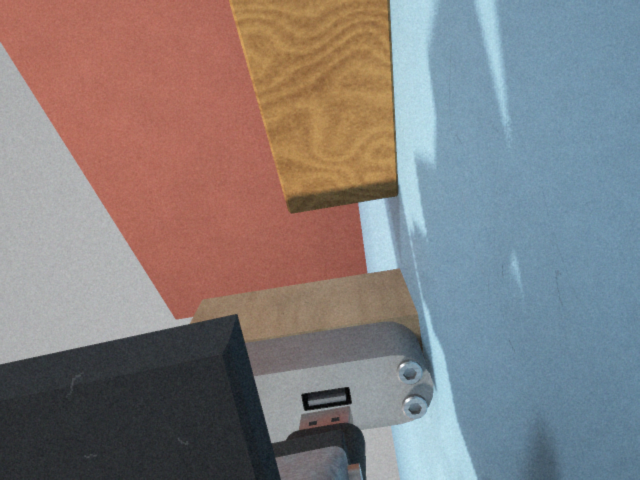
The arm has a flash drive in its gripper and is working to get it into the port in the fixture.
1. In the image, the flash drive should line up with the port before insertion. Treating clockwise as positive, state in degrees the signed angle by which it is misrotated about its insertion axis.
-2.9°
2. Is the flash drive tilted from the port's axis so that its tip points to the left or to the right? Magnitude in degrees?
Right, 2.7 deg
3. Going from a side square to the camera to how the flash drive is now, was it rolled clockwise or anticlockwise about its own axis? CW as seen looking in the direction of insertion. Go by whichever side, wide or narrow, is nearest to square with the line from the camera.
Anticlockwise
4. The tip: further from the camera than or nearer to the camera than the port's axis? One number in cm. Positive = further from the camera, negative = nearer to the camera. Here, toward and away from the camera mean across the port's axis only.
0.0
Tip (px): (327, 417)
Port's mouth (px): (326, 398)
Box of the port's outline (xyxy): [300, 386, 352, 411]
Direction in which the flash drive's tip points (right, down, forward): [0.07, -0.25, 0.97]
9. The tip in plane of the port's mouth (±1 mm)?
No
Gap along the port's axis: 1.0 cm
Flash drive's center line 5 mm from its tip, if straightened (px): (327, 428)
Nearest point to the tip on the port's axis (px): (326, 417)
